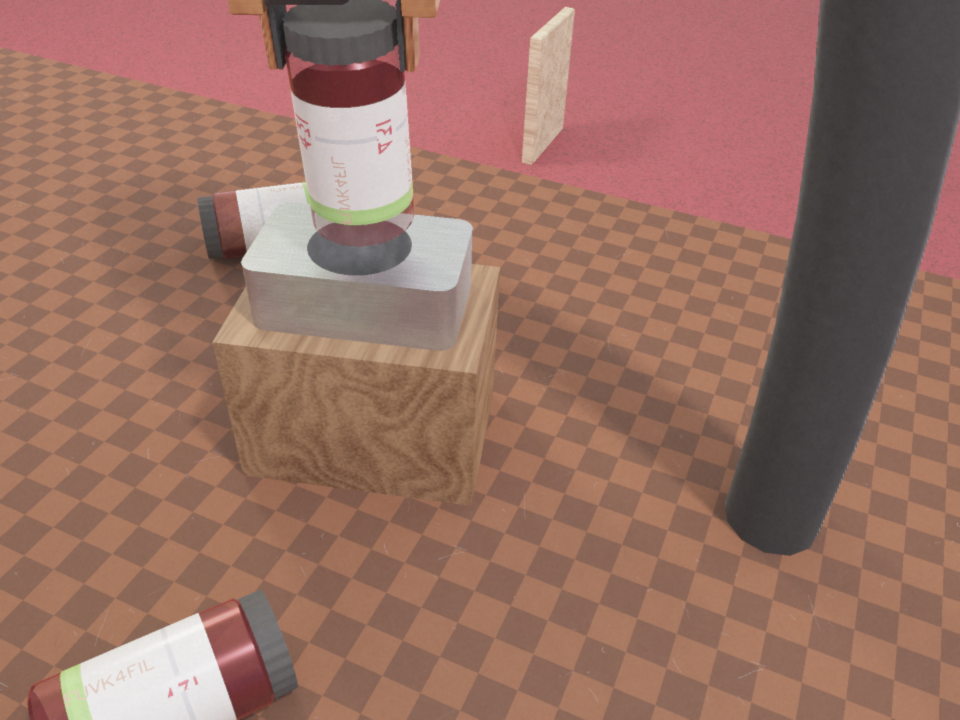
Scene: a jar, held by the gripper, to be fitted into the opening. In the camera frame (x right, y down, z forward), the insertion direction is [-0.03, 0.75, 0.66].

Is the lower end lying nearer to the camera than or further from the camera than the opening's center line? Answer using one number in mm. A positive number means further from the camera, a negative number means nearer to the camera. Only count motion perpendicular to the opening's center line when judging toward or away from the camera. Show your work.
Lower end at (364, 219), opening at (359, 245)
Gap along the axis ≈ 18.5 mm
Pushed straight in, it lands at (366, 247)
Its miss has a component of 2.8 px nearer to the camera
Scale that way ≈ 0.99 px/mm
Offset = 2.8 / 0.99 = 2.8 mm
Answer: -2.8

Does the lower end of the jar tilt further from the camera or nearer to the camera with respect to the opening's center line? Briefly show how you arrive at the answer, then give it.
Lower end at (364, 219)
50 mm back along its center line: (354, 135)
If it were straight, that would be at (358, 133)
The difference has a component of 1.2 px nearer to the camera
At about 0.9 px/mm, that's 1.2 / 0.9 = 1.3 mm
Its top leans asin(1.3 / 50) = 1° that way, so its lower end points further from the camera
Answer: further

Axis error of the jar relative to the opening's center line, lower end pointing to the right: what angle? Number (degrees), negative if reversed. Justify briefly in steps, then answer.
Lower end at (364, 219)
50 mm back along its center line: (354, 135)
If it were straight, that would be at (358, 133)
The difference has a component of 4.0 px to the left
At about 2.0 px/mm, that's 4.0 / 2.0 = 2.0 mm
Its top leans asin(2.0 / 50) = 2° that way, so its lower end points to the right
Answer: 2

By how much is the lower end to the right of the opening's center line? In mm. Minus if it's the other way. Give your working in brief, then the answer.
Lower end at (364, 219), opening at (359, 245)
Gap along the axis ≈ 18.5 mm
Pushed straight in, it lands at (366, 247)
Its miss has a component of 6.1 px to the right
Scale that way ≈ 1.8 px/mm
Offset = 6.1 / 1.8 = 3.4 mm
Answer: 3.4

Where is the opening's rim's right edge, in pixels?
(411, 242)

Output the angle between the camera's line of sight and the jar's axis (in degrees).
57 deg

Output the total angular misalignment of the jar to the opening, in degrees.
3 deg
